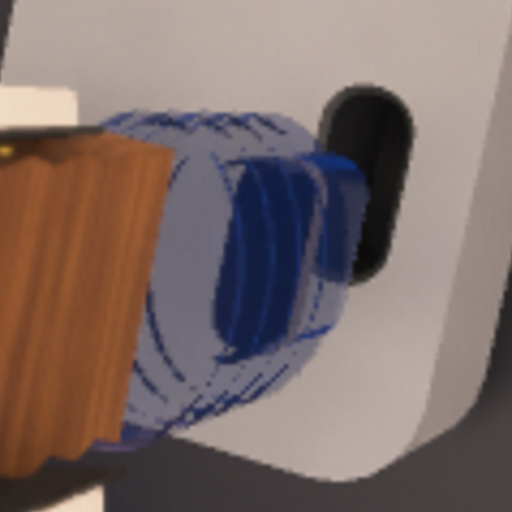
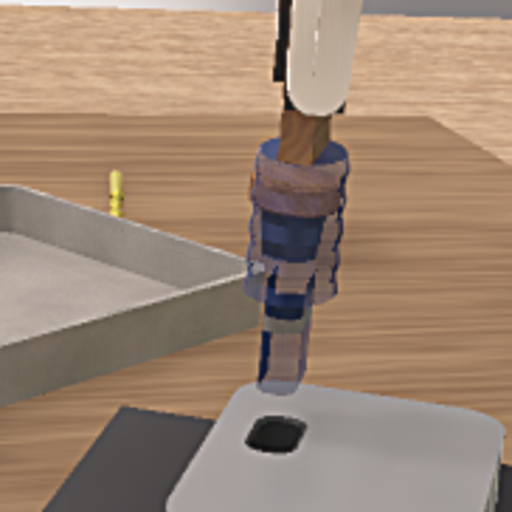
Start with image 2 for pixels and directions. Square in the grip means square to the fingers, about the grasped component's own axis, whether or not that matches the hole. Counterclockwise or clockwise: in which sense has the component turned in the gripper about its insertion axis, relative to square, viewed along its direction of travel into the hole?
Clockwise
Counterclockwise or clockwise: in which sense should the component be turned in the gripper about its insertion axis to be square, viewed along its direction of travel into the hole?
Counterclockwise
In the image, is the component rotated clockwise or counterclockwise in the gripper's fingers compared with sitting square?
clockwise
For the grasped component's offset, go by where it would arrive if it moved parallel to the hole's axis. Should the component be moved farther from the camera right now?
No
